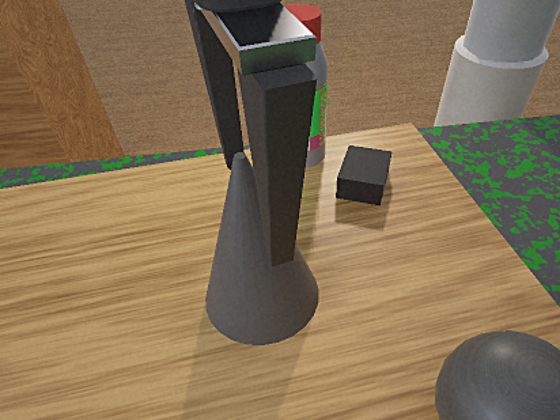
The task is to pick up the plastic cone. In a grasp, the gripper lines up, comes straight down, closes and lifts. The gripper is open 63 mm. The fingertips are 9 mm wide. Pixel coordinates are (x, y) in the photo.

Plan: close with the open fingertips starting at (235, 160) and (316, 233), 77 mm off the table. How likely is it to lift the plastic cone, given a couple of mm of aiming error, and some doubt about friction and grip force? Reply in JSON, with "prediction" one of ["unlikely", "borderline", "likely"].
{"prediction": "unlikely"}
